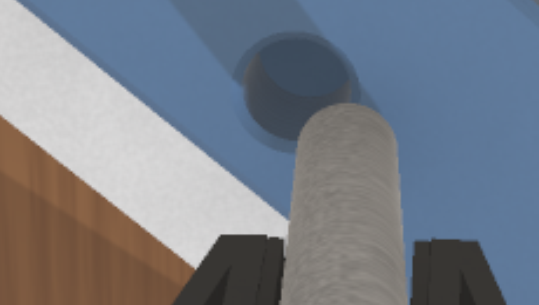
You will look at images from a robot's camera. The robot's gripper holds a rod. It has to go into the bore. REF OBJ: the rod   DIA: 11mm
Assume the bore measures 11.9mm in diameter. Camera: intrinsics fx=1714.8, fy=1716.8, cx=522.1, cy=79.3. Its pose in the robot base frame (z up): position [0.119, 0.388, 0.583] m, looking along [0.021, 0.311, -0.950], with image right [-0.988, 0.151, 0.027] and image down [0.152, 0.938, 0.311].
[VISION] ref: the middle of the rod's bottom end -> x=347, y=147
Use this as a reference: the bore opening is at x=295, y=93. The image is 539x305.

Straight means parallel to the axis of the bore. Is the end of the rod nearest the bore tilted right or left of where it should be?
left
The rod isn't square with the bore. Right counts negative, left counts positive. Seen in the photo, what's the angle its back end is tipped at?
-3°
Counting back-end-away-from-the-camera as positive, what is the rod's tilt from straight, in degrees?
-3 degrees
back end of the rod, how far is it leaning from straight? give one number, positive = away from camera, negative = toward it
-3°
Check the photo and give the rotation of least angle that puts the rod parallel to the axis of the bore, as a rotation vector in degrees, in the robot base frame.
[-1, 4, 0]
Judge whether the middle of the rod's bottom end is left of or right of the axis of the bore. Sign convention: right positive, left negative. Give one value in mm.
6.9
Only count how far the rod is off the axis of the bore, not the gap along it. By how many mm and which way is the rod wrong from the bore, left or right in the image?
6.9 mm right
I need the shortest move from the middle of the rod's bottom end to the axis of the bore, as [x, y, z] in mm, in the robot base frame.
[4.5, -6.9, 0.0]
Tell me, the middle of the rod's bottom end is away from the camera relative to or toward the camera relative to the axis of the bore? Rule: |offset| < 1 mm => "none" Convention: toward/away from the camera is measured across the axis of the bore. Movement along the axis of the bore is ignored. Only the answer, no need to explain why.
away
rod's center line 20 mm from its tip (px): x=346, y=211
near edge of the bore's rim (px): x=308, y=42
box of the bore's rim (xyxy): [241, 41, 350, 144]
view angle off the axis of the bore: 19°
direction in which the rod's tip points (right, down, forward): [-0.09, -0.28, 0.96]
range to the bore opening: 18.9 cm
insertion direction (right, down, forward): [-0.03, -0.31, 0.95]
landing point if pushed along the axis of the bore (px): x=347, y=145
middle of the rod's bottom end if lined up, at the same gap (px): x=295, y=94
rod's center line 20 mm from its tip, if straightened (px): x=333, y=217
